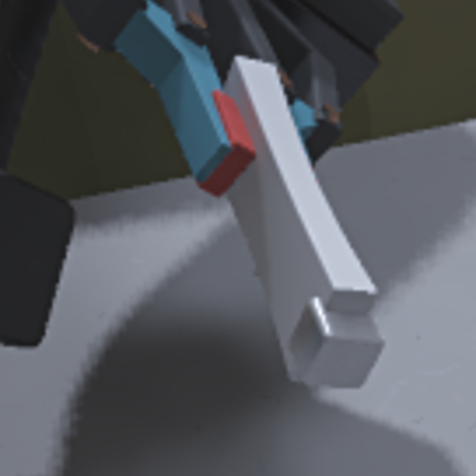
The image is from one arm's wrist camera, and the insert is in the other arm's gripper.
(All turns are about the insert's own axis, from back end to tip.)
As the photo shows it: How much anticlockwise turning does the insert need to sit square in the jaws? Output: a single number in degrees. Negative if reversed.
-19.8

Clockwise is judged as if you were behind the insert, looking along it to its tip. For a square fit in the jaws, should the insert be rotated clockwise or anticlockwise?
Anticlockwise
